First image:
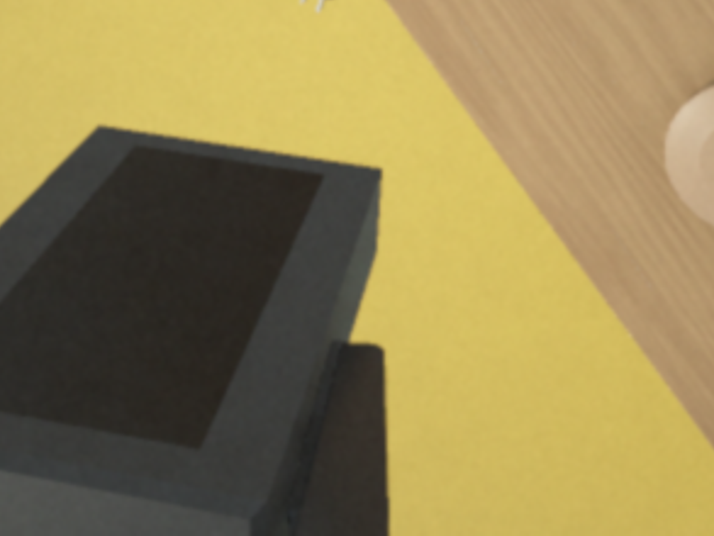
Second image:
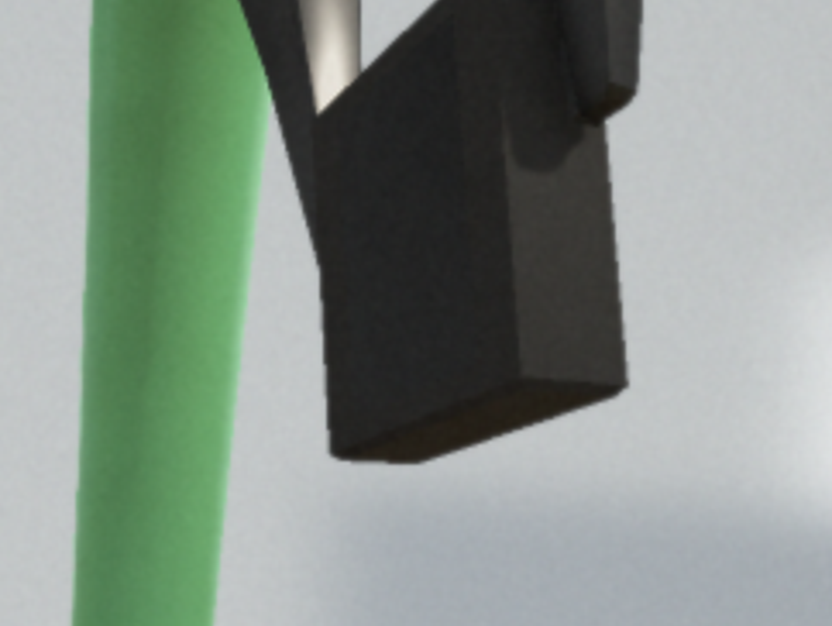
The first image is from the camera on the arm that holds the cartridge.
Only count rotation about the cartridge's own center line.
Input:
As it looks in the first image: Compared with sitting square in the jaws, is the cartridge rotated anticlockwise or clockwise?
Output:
Clockwise

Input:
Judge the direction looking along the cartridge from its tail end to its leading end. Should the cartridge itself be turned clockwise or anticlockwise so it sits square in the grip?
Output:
Anticlockwise
